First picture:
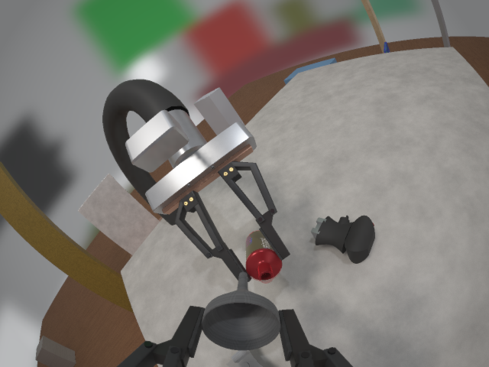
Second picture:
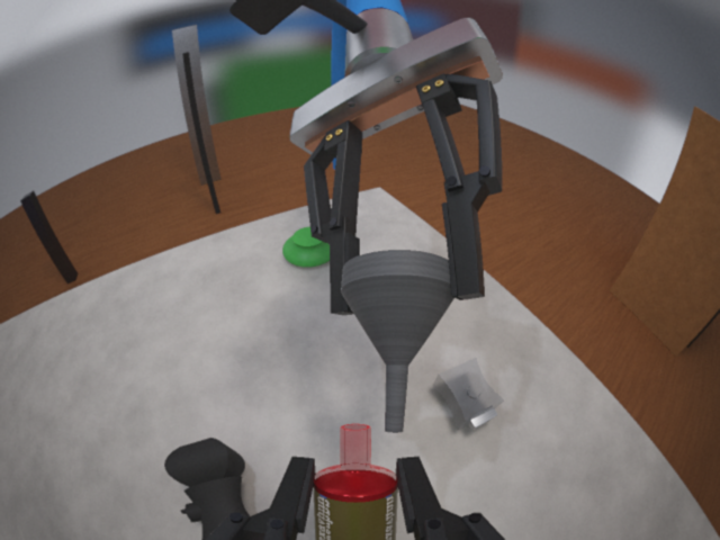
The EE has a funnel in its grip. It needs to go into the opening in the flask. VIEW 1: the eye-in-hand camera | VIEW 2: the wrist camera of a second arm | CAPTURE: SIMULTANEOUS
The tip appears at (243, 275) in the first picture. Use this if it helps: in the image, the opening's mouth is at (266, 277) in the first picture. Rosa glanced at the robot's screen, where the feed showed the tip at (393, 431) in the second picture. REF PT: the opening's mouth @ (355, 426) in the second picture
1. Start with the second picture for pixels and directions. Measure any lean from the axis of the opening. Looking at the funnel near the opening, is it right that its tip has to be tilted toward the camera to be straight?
No

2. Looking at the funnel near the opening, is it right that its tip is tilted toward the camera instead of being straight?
Yes

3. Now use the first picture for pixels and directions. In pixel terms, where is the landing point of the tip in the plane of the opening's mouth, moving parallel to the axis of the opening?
(243, 274)

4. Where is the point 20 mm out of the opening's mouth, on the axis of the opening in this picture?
(268, 288)

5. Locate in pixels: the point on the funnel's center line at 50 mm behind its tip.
(241, 310)

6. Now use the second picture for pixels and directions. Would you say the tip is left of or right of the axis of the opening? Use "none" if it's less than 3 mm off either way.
right

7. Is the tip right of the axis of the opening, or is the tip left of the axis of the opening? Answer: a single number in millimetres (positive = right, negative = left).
+16.6

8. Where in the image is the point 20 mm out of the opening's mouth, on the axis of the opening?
(355, 385)

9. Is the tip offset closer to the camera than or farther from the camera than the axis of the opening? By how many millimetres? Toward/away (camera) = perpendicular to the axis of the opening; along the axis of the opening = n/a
closer, 15.0 mm

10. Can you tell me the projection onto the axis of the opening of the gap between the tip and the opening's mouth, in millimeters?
1.6 mm

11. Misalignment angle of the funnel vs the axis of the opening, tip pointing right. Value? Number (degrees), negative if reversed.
-3

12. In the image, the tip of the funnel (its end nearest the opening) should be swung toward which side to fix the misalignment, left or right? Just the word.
right

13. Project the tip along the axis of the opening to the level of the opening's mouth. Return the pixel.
(393, 434)

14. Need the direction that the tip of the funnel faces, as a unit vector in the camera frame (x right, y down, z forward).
[-0.06, 0.93, -0.37]
